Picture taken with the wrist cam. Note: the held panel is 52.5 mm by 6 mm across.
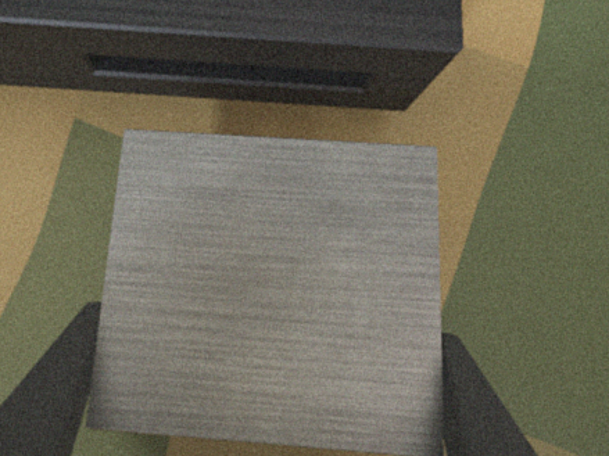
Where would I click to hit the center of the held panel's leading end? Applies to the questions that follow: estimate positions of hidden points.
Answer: [277, 143]

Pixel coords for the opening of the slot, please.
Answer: [229, 74]

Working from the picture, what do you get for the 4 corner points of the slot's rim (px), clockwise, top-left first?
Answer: [85, 55], [372, 74], [361, 91], [94, 73]

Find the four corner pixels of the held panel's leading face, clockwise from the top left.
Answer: [124, 128], [437, 145], [424, 158], [132, 141]

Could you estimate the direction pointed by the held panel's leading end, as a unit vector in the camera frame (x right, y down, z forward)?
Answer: [0.07, -0.97, 0.23]

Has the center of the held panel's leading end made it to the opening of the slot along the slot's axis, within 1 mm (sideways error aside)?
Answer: no

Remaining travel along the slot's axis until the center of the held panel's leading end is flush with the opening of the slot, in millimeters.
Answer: 15.8 mm

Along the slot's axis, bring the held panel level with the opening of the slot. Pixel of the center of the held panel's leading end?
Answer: [280, 60]

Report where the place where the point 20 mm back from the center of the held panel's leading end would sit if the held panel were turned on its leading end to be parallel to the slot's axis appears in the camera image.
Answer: [272, 257]

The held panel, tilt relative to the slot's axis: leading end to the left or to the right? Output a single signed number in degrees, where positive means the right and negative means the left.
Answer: 1

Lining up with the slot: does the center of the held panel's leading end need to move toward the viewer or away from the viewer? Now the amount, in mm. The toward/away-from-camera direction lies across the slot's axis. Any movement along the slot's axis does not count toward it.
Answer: 6.1 mm away

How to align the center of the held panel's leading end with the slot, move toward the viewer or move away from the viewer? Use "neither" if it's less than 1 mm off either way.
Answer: away

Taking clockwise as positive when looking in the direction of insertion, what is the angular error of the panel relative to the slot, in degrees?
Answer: -3°

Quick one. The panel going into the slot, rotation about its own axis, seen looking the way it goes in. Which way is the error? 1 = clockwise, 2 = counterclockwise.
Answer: 2

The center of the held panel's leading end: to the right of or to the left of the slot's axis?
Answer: right

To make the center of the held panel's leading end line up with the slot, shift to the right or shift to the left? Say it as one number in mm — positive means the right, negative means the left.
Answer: -9.5

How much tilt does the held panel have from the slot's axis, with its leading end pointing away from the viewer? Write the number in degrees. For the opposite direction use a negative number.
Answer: 2

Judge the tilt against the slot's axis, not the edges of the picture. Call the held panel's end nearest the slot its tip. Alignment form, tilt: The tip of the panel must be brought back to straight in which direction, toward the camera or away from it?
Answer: The tip must be brought back 2° toward the camera.

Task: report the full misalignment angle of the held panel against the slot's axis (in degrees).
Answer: 2
